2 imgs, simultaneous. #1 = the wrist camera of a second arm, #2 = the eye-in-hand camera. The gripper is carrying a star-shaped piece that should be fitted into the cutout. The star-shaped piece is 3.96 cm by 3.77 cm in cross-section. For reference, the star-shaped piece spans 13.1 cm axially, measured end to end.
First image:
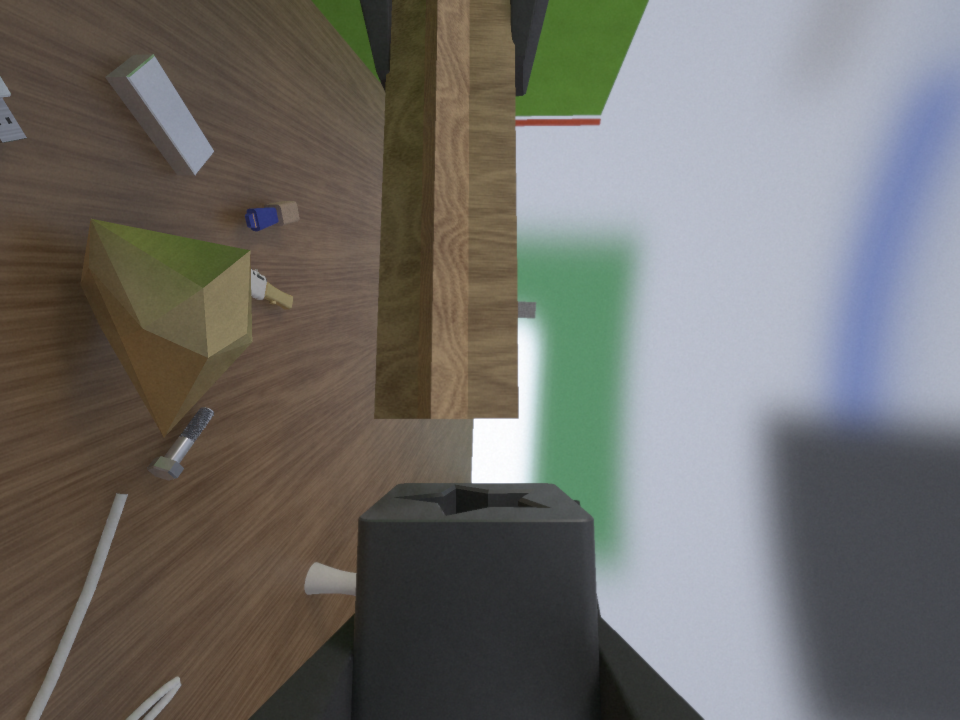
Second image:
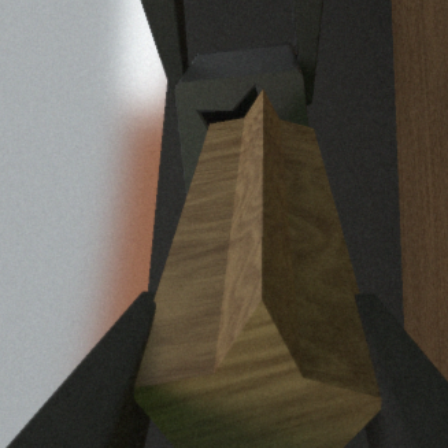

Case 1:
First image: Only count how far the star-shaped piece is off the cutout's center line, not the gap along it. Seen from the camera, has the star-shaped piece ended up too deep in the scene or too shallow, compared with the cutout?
Too shallow
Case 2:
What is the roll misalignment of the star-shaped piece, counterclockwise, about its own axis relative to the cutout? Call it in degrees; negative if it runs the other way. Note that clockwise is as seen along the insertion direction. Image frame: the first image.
9
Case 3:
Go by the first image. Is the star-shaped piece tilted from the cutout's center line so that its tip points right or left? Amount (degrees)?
0 degrees
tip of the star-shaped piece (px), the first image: (449, 418)
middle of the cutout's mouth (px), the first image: (476, 497)
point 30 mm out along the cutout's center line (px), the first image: (476, 392)
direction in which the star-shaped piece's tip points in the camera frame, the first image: [0.00, 0.99, -0.13]
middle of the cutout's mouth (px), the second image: (244, 137)
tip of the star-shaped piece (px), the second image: (261, 143)
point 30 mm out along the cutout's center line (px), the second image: (242, 164)
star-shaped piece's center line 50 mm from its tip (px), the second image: (260, 200)
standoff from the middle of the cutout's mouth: 22 mm
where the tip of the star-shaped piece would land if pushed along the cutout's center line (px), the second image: (261, 125)
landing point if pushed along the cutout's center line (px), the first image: (449, 500)
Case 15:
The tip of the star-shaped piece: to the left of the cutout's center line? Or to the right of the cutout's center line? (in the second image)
right
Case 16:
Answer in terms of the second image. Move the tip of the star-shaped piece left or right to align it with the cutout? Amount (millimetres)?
left, 7 mm
